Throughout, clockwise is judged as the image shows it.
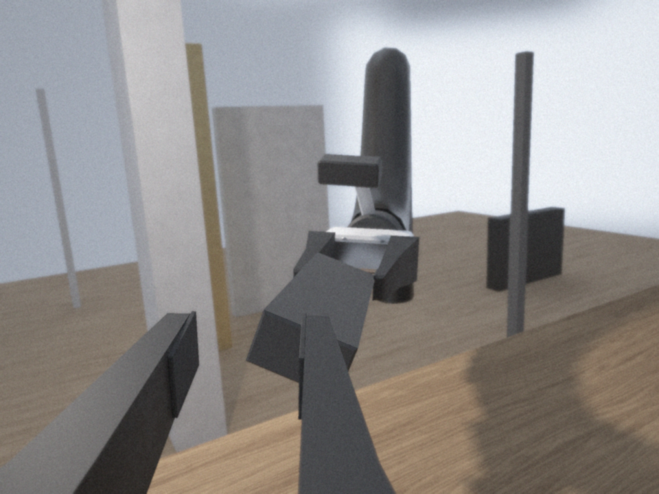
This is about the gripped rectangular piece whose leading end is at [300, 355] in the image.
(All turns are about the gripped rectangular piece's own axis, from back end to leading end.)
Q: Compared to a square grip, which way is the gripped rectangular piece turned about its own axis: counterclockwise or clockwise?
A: Clockwise
